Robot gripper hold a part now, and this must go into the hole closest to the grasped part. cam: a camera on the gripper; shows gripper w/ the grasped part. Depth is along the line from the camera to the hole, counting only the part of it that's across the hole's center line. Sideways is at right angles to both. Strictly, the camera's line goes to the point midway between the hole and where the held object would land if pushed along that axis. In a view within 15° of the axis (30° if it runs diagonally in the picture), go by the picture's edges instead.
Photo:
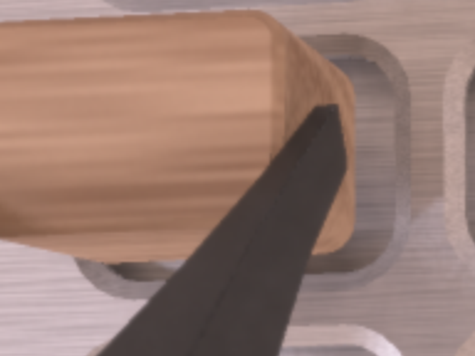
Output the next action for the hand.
It's lined up and straight, so guide it straight in.
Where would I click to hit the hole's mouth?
(240, 165)
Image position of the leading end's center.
(220, 165)
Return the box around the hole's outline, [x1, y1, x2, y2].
[86, 49, 392, 282]
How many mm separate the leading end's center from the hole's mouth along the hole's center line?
7.3 mm
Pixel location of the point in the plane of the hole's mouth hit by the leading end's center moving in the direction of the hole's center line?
(244, 176)
